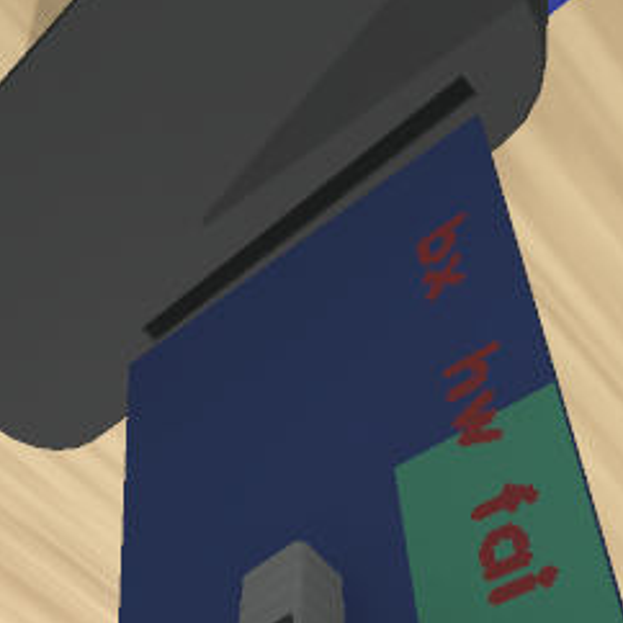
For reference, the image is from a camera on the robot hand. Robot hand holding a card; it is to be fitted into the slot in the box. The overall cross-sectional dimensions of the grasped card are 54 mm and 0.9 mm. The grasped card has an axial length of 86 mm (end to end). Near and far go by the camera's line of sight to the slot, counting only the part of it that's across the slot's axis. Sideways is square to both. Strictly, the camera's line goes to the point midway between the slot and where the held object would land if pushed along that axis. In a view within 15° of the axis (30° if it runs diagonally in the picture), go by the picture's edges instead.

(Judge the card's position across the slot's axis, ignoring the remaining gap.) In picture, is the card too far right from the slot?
Yes
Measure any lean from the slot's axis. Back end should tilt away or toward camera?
toward
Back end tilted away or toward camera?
away
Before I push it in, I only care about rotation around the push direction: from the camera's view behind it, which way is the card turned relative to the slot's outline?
Clockwise
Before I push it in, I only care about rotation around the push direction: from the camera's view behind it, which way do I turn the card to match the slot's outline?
Counterclockwise
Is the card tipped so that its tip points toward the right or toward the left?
Its tip points toward the left.
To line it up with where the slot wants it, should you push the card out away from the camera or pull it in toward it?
Push out
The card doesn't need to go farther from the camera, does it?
Yes, it does.
